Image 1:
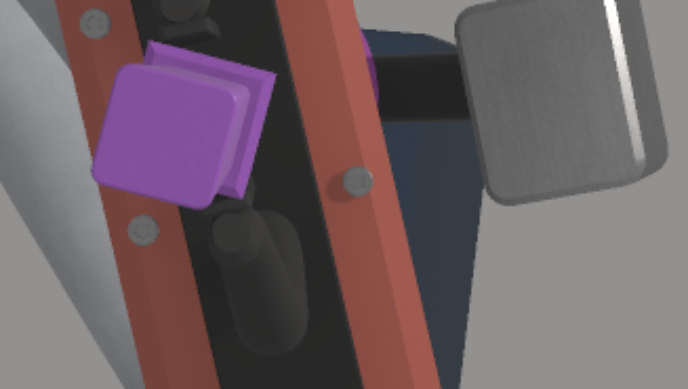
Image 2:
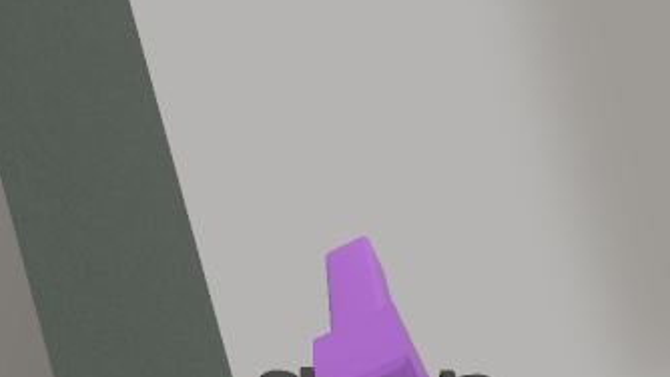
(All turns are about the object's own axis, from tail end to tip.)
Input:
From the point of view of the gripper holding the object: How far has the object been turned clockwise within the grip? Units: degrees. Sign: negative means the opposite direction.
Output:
-28

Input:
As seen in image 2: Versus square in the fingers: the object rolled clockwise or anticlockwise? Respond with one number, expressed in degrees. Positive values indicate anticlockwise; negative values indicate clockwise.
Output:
28
